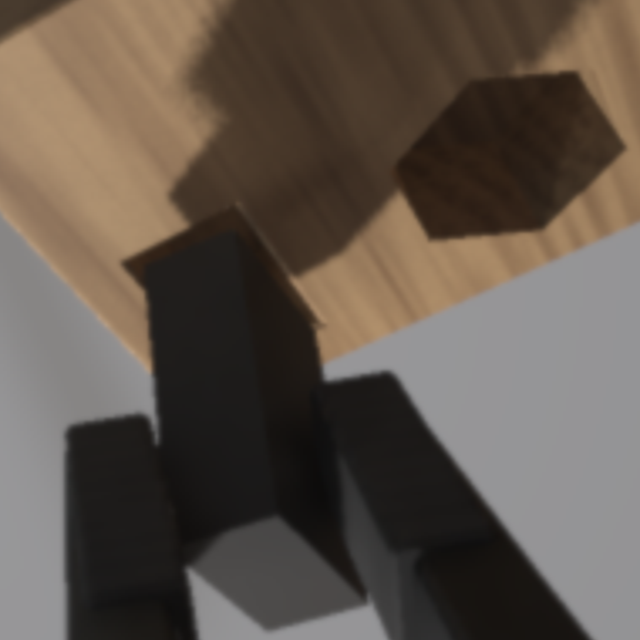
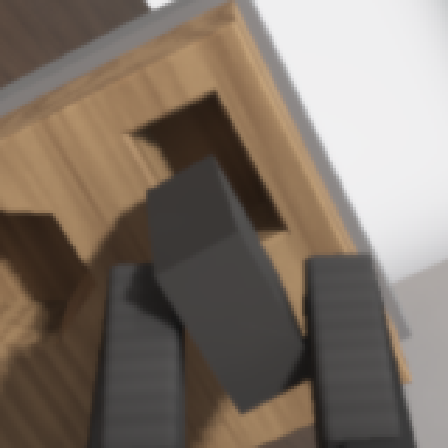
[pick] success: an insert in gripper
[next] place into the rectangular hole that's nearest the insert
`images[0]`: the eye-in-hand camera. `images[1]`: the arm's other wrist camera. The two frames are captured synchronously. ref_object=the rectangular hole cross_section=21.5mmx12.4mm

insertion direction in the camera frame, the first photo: [-0.10, -0.71, 0.70]
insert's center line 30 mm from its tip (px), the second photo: (239, 326)
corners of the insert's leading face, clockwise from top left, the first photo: (142, 265), (234, 227), (315, 330), (230, 362)
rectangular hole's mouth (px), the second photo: (208, 185)
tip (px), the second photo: (213, 233)
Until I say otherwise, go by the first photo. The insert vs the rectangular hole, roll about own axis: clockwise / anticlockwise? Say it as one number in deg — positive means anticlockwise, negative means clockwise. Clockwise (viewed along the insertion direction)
1.0
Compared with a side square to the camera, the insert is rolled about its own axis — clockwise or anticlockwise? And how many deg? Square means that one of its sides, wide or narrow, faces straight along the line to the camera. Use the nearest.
anticlockwise, 21.2°
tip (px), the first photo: (232, 299)
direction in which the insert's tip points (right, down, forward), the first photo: [-0.02, -0.76, 0.65]
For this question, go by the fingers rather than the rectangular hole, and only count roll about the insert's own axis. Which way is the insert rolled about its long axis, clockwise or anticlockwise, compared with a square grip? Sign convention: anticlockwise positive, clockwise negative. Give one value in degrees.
25.0
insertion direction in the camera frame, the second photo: [-0.04, -0.46, 0.89]
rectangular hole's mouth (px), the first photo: (227, 295)
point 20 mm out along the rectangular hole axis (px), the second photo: (207, 246)
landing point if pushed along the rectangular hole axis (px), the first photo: (222, 264)
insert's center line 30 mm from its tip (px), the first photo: (272, 577)
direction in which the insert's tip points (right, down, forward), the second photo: [-0.13, -0.39, 0.91]
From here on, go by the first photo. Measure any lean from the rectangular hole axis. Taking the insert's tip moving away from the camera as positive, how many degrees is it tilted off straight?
-2.9°
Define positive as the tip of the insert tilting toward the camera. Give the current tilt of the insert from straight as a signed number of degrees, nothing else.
2.9
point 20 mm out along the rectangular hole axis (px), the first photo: (271, 449)
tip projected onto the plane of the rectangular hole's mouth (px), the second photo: (213, 219)
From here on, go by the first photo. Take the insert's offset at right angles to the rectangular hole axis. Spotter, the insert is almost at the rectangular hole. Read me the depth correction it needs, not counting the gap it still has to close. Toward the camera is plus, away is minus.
-4.8 mm
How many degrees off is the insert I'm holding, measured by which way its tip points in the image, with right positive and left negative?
6.0°
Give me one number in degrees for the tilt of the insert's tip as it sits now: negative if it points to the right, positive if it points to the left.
-6.0°
